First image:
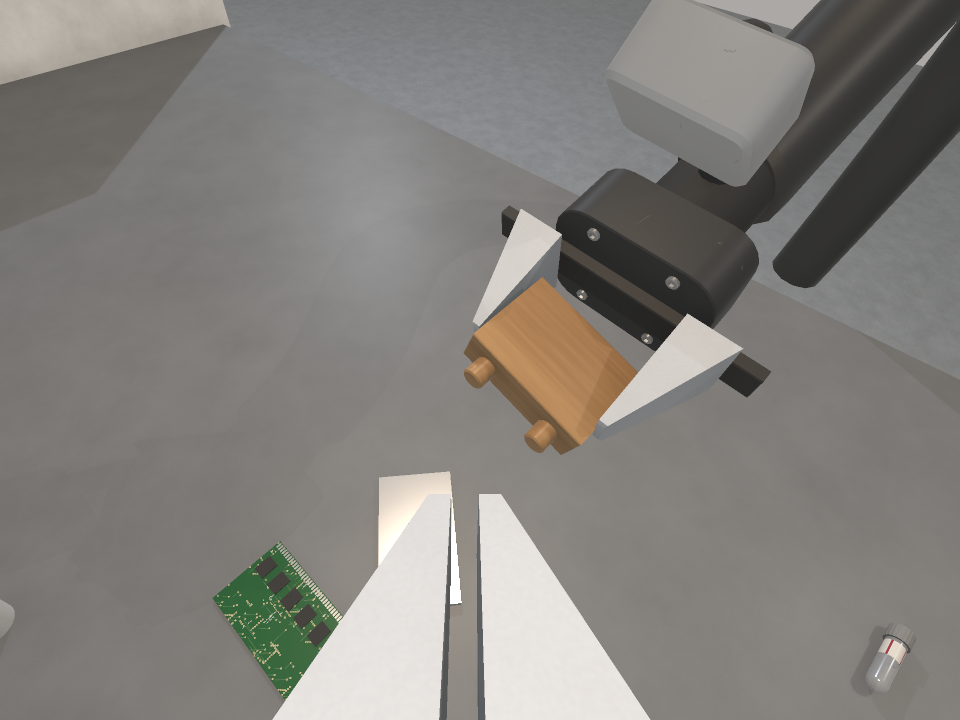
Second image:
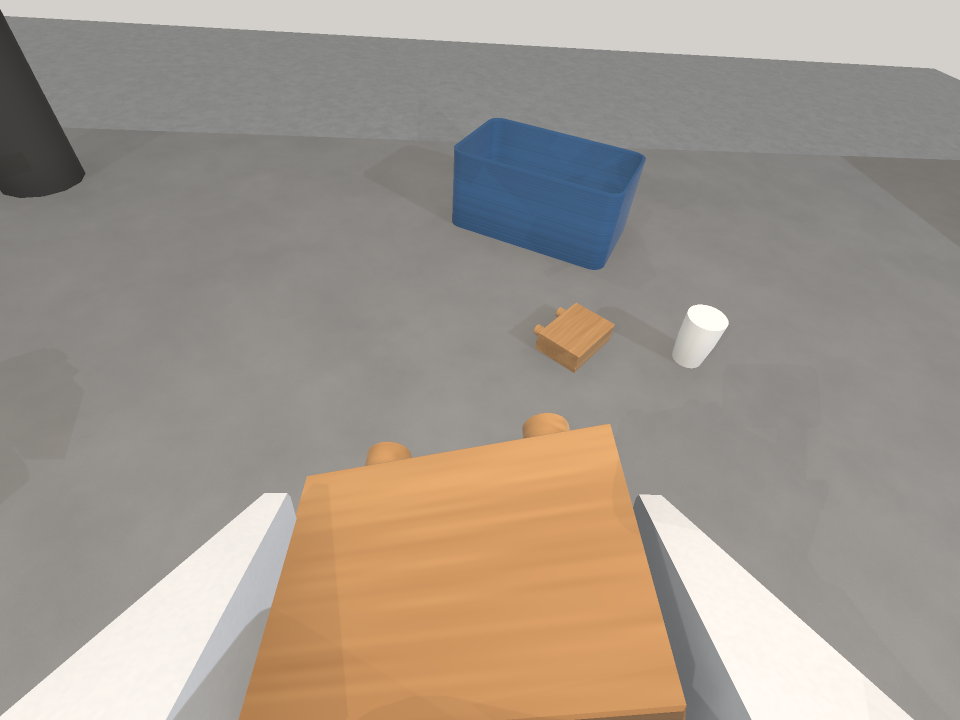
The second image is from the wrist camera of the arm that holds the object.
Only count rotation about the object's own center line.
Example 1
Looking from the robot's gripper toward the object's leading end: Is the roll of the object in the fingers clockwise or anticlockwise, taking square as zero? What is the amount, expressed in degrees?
anticlockwise, 16°
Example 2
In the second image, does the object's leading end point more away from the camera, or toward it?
away
